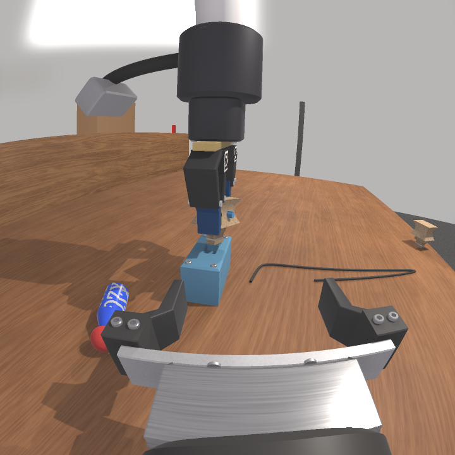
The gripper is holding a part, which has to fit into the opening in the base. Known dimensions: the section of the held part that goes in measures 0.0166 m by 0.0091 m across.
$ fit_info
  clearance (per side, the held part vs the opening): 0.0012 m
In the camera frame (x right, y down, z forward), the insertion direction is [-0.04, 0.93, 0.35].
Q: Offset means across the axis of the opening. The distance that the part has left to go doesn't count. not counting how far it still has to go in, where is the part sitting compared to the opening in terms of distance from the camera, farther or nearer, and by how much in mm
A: farther, 9.1 mm
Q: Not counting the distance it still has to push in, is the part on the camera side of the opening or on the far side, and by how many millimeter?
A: On the far side, 9.1 mm.
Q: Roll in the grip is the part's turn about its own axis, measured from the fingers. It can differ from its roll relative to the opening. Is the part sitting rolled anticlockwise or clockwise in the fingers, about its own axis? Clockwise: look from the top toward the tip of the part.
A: clockwise
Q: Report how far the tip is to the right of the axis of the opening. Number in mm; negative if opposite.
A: 3.6
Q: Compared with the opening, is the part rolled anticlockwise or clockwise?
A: clockwise
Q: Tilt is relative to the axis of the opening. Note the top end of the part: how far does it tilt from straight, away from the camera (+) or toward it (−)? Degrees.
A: 9°
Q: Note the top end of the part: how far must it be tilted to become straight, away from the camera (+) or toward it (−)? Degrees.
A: -9°
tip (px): [214, 242]
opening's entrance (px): [210, 248]
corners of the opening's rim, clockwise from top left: [207, 243], [218, 245], [214, 253], [202, 252]
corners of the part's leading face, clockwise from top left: [206, 243], [215, 240], [222, 242], [214, 245]
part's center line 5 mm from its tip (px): [215, 237]
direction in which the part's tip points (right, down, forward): [-0.07, 0.98, 0.20]
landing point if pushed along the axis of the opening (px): [214, 244]
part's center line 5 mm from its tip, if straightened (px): [214, 238]
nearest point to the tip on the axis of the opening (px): [210, 246]
